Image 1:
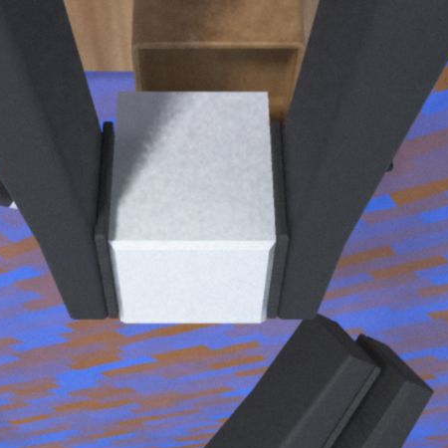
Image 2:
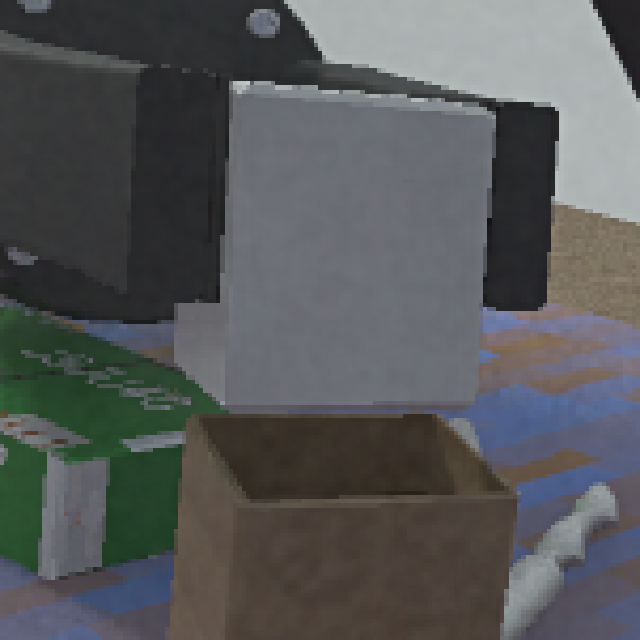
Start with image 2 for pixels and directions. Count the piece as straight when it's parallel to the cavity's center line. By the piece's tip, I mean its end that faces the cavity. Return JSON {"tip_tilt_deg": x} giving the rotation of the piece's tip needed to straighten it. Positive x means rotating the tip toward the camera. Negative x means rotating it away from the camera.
{"tip_tilt_deg": -6.3}

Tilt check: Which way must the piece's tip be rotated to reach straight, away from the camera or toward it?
The tip must be rotated 6.3° away from the camera.

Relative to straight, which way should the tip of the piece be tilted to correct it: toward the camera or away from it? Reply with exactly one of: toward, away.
away

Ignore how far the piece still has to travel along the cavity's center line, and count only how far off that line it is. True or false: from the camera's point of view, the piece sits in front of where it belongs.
True

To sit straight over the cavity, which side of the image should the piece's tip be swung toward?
Left

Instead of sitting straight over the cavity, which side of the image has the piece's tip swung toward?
Right

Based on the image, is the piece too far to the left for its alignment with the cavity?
Yes
